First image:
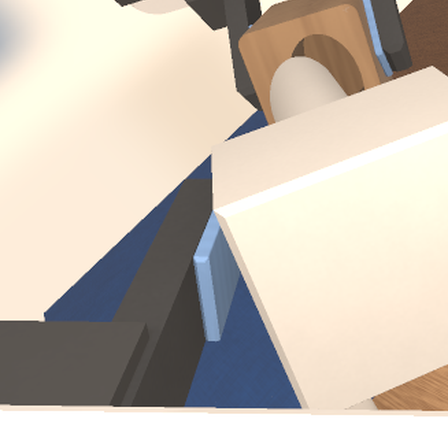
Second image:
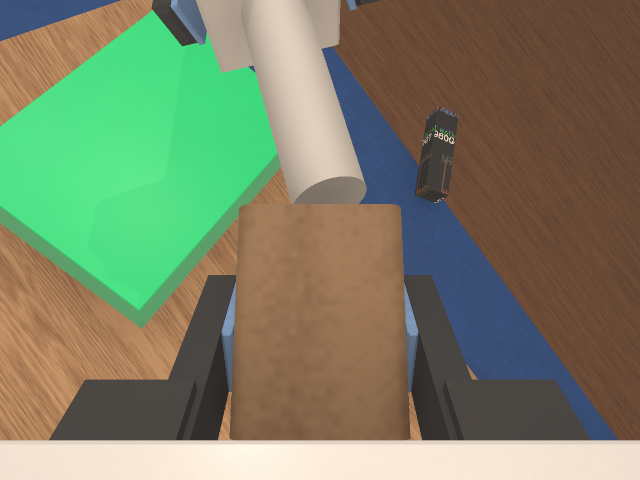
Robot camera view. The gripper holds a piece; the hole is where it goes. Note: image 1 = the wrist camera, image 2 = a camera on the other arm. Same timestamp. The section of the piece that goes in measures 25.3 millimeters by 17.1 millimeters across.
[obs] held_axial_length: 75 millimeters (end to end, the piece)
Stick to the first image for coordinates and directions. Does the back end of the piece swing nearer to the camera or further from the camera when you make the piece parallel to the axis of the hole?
Further
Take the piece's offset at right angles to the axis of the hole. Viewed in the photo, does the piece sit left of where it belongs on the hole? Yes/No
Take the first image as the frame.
Yes
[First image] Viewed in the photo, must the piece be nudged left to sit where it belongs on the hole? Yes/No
No
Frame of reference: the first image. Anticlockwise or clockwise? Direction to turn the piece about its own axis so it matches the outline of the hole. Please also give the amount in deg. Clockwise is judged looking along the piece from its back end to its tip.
1 degree anticlockwise
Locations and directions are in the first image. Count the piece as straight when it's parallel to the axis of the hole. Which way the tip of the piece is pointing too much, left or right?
It points too much to the left.
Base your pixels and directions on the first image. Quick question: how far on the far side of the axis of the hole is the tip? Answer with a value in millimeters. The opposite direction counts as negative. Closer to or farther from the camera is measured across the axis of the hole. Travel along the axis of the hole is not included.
4.6
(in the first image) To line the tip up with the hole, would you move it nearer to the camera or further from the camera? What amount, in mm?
4.6 mm nearer
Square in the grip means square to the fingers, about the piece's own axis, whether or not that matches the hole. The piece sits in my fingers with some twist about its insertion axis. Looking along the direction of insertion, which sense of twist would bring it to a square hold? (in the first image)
Clockwise
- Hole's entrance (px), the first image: (327, 84)
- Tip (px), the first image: (308, 107)
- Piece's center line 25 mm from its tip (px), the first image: (327, 143)
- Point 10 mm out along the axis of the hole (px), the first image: (323, 97)
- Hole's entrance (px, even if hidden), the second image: (308, 227)
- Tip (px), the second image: (329, 200)
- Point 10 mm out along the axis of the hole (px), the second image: (308, 184)
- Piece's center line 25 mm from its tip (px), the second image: (301, 106)
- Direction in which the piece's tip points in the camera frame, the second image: [0.26, 0.93, -0.27]
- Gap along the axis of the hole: 6.8 mm
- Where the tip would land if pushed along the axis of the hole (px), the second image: (330, 230)
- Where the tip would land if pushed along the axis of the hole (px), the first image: (311, 98)
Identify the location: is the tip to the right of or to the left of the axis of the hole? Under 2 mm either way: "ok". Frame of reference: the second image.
Right
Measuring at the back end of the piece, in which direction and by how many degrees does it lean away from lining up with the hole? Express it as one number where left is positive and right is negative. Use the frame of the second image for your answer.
+15°
